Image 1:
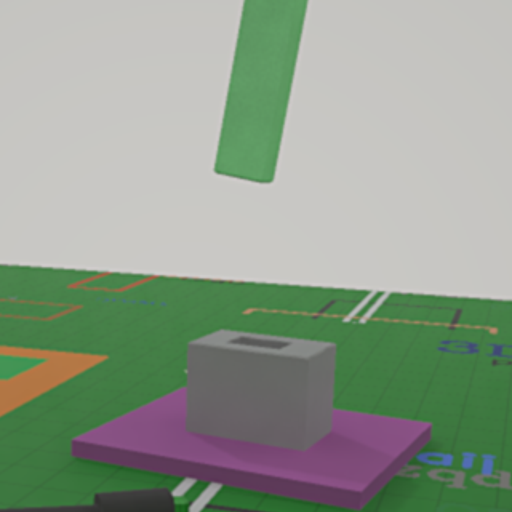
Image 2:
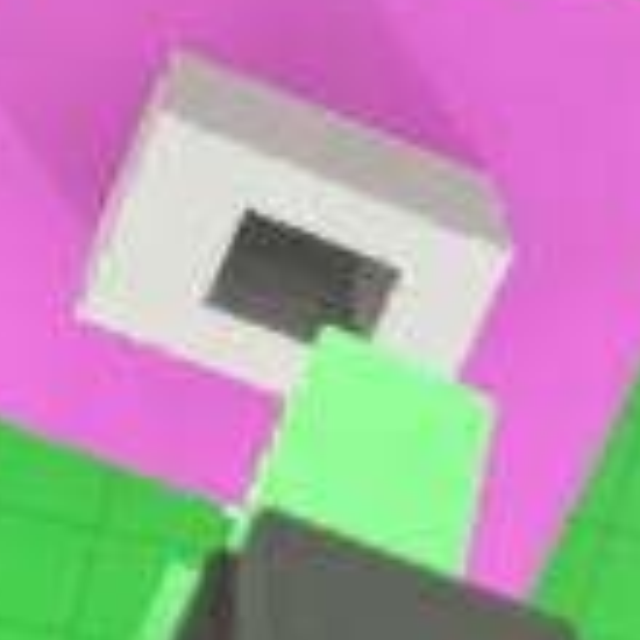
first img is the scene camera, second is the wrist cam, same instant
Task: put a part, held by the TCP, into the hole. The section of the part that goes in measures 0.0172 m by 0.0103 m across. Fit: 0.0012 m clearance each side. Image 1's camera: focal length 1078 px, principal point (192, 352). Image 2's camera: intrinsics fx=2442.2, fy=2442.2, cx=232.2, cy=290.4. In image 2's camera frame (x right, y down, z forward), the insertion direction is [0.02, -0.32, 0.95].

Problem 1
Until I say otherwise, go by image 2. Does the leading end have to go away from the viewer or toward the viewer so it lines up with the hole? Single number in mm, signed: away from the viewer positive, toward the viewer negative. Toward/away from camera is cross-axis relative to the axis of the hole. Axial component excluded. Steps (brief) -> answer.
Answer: Image 2: leading end at (388, 406), hole at (302, 287)
Image 1: leading end at (243, 178), hole at (259, 342)
Let g be the gap along the axis, d the offset away from image 2's camera, and s the offset to the right in image 2
s ≈ 7.9 mm
In image 2 it looks 11.3 mm out along the axis: 0.32 g + 0.95 d - 0.04 s = 11.3
In image 1 it looks 53.1 mm out along the axis: 0.98 g + 0.2 d - 0.02 s = 53.1
Solving: g = 55.7 mm, d = -6.5 mm
Answer: +6.5
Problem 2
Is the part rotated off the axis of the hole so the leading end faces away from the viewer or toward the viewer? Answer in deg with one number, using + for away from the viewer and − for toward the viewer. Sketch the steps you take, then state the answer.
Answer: Leading end at (388, 406)
20 mm back along its center line: (363, 489)
If it were straight, that would be at (398, 493)
The difference has a component of 4.9 px toward the viewer
At about 10.8 px/mm, that's 4.9 / 10.8 = 0.5 mm
Its tail end leans asin(0.5 / 20) = 1° that way, so its leading end points away from the viewer
Answer: +1
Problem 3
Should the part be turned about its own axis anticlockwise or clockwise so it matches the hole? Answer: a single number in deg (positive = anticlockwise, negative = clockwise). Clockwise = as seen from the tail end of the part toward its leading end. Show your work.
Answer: Across its leading end, its midline runs from (311, 371) to (465, 441)
Matched to the hole, that would run from (311, 371) to (465, 441)
So it's rolled about 0°
Answer: 0
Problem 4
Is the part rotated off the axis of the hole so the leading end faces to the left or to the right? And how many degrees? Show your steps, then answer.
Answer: Leading end at (388, 406)
20 mm back along its center line: (363, 489)
If it were straight, that would be at (398, 493)
The difference has a component of 35.0 px to the left
At about 11.77 px/mm, that's 35.0 / 11.77 = 3.0 mm
Its tail end leans asin(3.0 / 20) = 9° that way, so its leading end points to the right
Answer: 9 degrees right
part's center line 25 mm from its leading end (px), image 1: (257, 100)
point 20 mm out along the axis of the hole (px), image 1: (261, 284)
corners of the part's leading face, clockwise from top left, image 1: (216, 173), (227, 173), (270, 183), (259, 182)
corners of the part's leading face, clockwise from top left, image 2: (330, 331), (485, 401), (446, 480), (293, 411)
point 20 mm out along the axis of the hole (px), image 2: (304, 347)
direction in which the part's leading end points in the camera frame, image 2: [0.17, -0.31, 0.94]
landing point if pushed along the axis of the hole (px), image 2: (367, 226)
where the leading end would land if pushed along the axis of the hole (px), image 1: (237, 346)
